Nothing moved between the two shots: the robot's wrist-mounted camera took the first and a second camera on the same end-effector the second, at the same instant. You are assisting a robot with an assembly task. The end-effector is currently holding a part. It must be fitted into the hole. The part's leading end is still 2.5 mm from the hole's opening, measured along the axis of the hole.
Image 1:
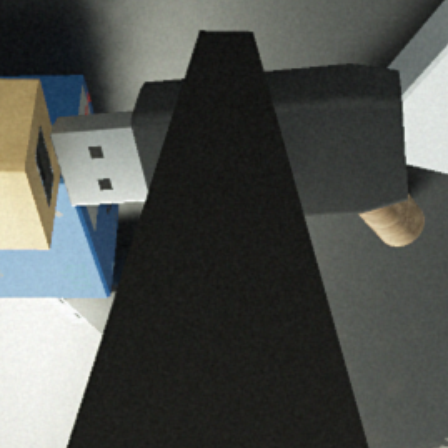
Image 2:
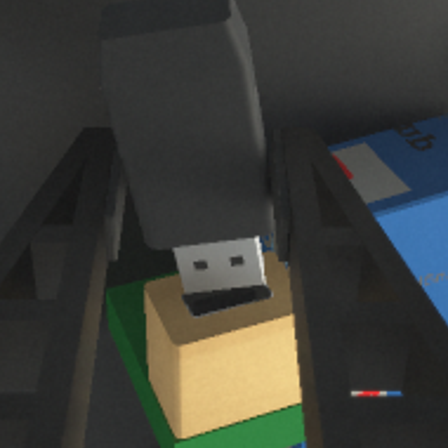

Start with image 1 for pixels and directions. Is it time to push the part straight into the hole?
No. Swing the part's rear end 5° down in the image and 10° away from the camera, pivoting on its tip. Roll it 22° counterclockwise, as seen from its rear end. Move the part 0.8 mm down in the image. Then push it straight in.
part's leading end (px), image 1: [63, 161]
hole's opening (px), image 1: [44, 167]
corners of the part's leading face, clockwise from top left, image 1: [56, 116], [78, 187], [70, 206], [48, 134]
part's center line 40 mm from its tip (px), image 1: [358, 139]
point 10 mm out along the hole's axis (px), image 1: [118, 169]
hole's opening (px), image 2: [227, 295]
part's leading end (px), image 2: [224, 279]
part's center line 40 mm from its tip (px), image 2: [173, 53]
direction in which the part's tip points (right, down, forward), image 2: [0.17, 0.77, 0.62]
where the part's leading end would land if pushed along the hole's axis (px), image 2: [224, 291]
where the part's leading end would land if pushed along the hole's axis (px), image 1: [45, 161]
